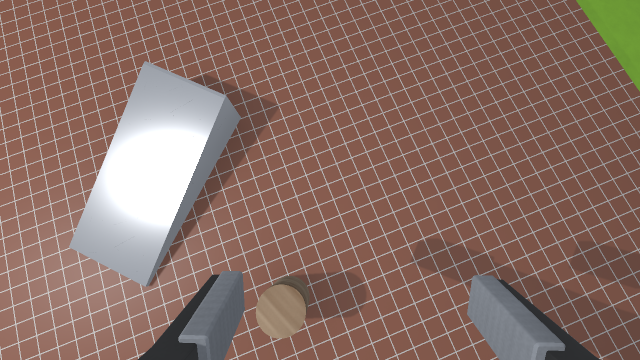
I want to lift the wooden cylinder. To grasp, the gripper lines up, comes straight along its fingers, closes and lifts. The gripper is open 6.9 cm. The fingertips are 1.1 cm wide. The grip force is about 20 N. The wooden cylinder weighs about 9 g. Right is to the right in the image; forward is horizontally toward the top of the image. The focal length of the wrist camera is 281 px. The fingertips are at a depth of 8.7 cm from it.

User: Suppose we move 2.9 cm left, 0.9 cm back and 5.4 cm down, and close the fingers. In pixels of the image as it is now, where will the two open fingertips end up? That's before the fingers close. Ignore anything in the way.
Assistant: (214, 290) and (354, 293)

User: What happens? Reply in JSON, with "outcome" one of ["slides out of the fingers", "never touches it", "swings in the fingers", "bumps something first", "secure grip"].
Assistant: {"outcome": "secure grip"}

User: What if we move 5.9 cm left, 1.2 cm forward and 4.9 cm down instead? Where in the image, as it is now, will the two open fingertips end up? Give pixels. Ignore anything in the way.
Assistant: (154, 247) and (293, 249)

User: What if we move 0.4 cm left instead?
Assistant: (230, 290) and (455, 295)
